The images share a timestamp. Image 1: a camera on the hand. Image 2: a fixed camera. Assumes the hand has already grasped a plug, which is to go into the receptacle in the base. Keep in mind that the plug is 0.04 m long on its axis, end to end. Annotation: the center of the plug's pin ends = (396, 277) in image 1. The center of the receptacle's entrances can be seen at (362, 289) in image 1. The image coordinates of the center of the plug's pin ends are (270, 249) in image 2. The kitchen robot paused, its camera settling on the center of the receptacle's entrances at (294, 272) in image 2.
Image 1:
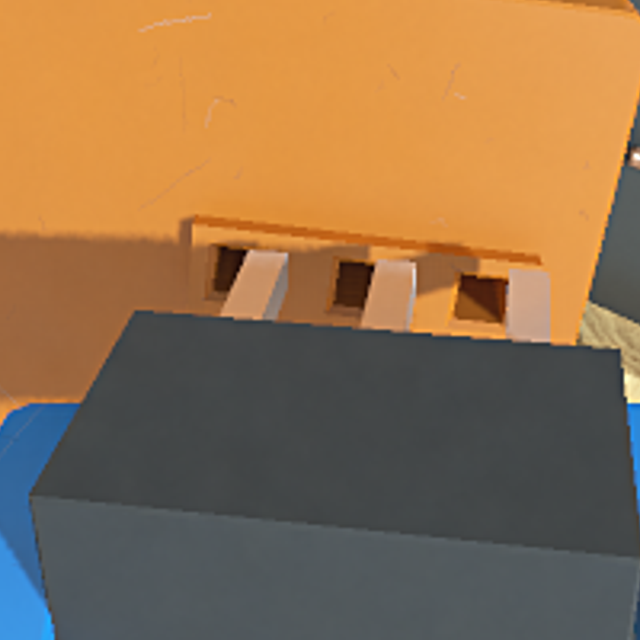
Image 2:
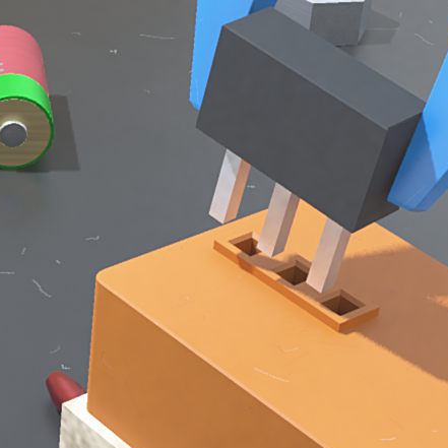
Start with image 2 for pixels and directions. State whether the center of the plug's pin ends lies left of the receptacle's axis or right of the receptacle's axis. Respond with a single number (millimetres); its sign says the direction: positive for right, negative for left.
-5
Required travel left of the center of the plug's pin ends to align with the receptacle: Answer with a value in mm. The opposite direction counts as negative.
-5
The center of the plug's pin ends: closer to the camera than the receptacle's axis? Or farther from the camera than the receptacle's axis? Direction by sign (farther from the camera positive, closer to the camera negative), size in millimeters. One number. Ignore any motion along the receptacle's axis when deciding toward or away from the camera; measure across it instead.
-2
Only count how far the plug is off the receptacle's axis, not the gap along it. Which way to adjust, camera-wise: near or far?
Far.
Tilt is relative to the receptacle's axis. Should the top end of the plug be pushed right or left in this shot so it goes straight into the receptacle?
Left.
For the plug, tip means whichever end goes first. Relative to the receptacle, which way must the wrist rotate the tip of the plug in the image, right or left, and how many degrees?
Right, 8 degrees
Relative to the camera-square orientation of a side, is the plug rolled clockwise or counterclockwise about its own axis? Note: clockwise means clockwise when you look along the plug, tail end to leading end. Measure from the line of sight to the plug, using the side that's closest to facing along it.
Clockwise
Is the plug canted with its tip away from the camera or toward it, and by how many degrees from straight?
Tip away from the camera, 4°
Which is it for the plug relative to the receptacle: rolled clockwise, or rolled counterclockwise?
Counterclockwise
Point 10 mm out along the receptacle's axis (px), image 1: (363, 346)
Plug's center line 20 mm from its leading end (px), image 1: (367, 412)
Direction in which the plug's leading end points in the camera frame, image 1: [0.14, -0.45, 0.88]
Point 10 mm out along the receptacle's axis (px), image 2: (301, 226)
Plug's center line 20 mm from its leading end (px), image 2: (297, 159)
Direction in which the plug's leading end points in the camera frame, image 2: [-0.14, 0.75, 0.65]
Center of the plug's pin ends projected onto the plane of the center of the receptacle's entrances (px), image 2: (266, 273)
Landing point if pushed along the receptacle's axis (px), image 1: (394, 250)
